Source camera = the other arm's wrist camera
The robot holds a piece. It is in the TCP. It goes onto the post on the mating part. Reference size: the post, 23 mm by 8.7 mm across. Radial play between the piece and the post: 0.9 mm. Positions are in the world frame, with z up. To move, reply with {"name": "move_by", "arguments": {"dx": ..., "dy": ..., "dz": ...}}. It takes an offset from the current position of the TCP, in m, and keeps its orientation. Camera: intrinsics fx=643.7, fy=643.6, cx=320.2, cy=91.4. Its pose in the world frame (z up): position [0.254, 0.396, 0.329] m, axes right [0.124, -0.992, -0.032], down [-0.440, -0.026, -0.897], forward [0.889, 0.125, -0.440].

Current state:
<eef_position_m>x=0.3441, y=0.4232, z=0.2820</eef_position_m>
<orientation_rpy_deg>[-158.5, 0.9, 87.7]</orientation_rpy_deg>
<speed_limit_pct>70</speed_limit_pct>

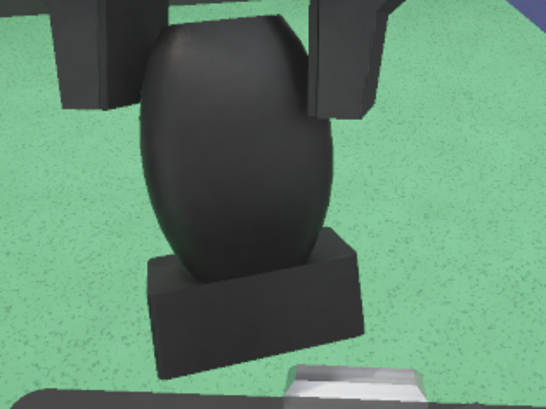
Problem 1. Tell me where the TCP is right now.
x=0.3441, y=0.4232, z=0.2820
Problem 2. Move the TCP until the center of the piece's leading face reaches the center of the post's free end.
{"name": "move_by", "arguments": {"dx": -0.0019, "dy": -0.0165, "dz": -0.0055}}
